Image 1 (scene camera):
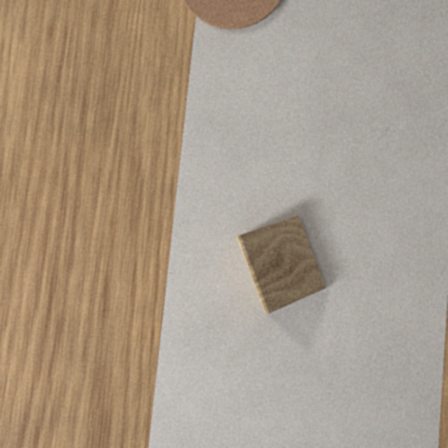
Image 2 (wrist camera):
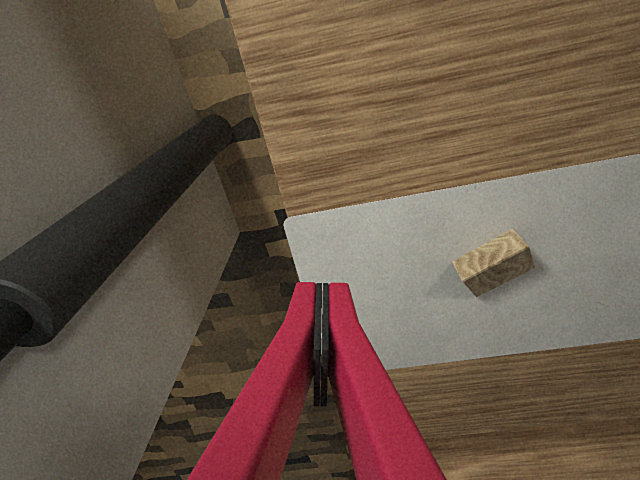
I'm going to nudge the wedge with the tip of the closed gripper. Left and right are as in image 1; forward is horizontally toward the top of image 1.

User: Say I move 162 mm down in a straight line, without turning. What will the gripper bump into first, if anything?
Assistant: Nothing
